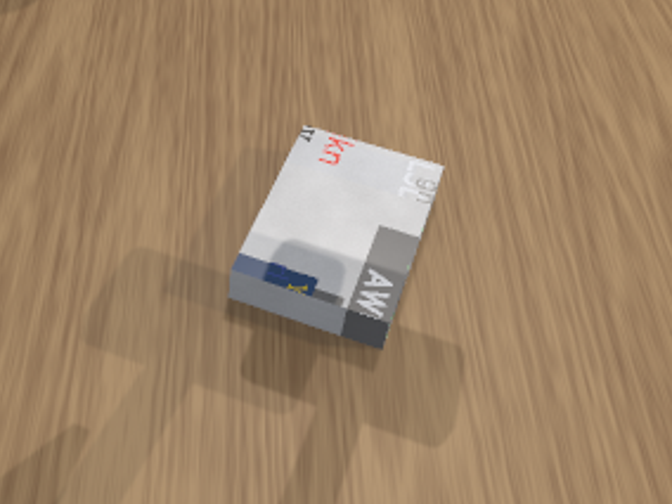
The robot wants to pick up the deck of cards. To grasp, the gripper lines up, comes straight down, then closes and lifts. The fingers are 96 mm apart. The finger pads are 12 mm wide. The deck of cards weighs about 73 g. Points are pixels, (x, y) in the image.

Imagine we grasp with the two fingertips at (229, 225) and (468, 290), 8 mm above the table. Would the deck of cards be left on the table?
No
